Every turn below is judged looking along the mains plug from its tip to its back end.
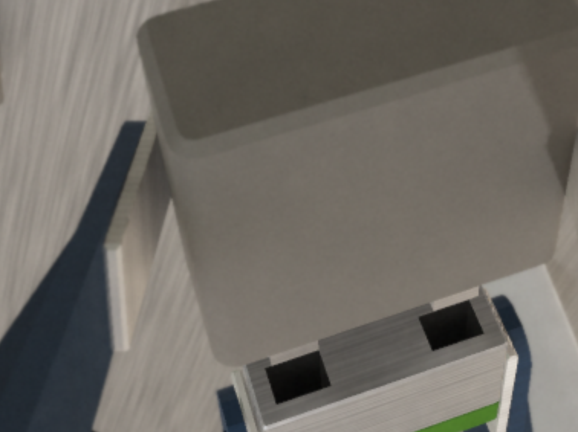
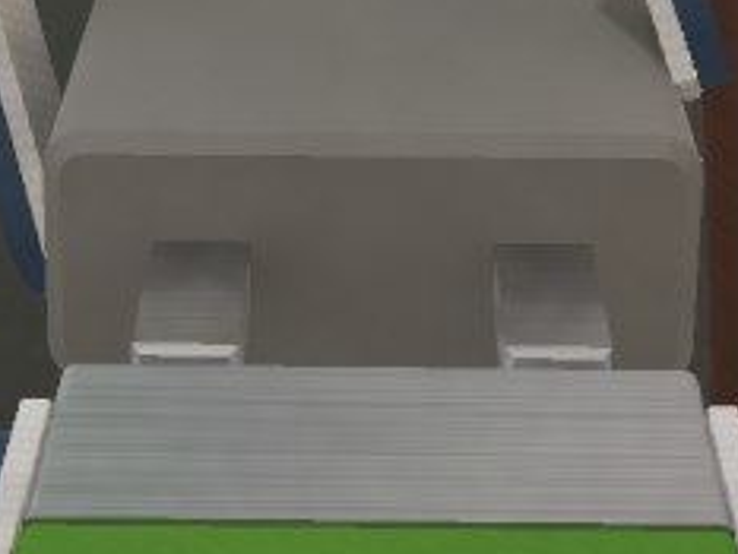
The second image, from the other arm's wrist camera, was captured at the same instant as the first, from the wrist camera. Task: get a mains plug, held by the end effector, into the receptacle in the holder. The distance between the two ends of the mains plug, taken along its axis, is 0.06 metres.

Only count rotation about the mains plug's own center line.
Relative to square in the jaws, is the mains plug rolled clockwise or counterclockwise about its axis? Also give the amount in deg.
clockwise, 19.6 deg
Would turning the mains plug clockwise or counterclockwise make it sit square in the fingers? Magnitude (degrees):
counterclockwise, 19.6 deg
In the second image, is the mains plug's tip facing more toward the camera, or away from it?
toward
